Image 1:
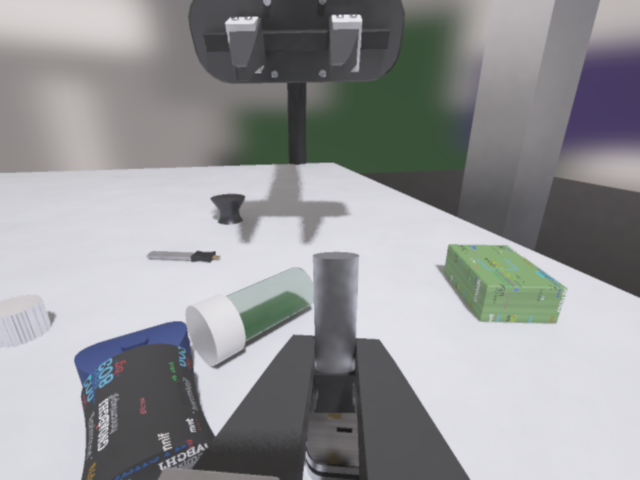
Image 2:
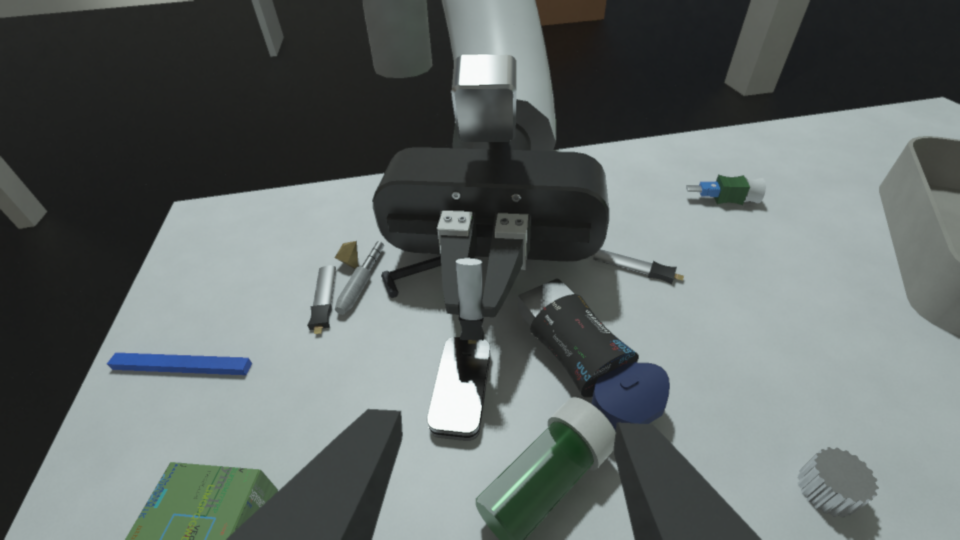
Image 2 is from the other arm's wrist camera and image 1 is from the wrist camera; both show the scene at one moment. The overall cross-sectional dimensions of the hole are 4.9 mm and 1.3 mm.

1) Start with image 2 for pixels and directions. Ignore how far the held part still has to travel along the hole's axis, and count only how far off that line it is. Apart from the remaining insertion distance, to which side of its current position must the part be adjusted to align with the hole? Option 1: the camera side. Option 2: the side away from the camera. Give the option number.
1
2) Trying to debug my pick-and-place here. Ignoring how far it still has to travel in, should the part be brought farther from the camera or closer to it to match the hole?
Closer
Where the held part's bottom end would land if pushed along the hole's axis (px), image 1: (334, 435)
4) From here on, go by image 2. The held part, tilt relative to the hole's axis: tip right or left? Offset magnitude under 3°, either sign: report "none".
none
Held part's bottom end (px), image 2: (472, 343)
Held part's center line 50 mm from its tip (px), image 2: (469, 273)
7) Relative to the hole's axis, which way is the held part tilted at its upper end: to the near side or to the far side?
Far side
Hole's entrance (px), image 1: (344, 430)
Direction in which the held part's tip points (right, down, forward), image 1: [0.02, 0.92, 0.38]
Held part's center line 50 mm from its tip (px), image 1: (335, 280)
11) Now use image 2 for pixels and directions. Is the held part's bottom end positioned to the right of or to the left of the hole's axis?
Right
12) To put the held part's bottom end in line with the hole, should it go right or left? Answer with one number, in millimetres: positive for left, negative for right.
4
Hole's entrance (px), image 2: (466, 354)
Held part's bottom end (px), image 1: (334, 417)
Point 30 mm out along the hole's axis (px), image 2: (462, 318)
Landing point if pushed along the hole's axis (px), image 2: (473, 351)
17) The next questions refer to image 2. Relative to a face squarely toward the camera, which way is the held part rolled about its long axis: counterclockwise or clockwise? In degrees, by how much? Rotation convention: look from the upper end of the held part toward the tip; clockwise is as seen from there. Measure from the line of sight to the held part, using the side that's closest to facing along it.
Unclear from this view: probably between 31° clockwise and 5° counterclockwise. A closer look or another angle would help.
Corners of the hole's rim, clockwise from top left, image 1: (337, 427), (351, 428), (351, 432), (337, 431)
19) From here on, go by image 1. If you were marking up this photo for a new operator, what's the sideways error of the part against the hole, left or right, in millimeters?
Left, 3 mm
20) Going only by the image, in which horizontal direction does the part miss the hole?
Leftward
